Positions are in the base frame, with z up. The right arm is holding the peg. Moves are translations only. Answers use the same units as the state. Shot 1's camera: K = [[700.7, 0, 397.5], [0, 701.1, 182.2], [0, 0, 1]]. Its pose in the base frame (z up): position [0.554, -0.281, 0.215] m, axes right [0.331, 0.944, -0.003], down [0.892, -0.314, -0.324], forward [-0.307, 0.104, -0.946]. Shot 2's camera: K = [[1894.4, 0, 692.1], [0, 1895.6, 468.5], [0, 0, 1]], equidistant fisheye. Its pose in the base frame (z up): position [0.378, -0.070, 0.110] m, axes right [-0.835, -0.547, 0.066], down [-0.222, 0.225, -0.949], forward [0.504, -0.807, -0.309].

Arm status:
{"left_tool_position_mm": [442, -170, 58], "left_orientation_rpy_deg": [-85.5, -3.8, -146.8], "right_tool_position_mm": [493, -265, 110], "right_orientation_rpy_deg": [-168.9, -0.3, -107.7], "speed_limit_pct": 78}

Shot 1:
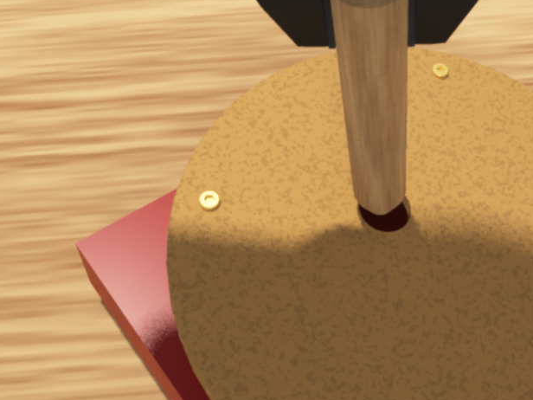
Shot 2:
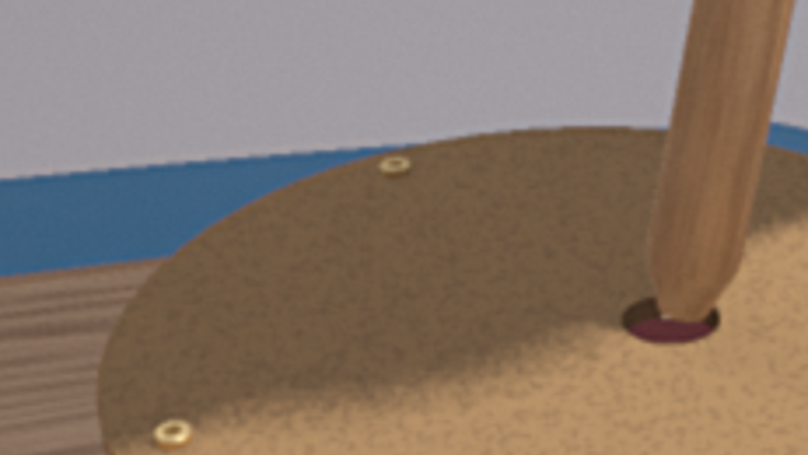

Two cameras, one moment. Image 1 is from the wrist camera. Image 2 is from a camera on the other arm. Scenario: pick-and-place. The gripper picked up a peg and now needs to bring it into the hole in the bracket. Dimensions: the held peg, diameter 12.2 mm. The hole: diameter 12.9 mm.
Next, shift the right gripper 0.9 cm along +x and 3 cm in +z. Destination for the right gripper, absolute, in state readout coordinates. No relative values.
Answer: [502, -265, 140]
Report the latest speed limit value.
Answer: 78%
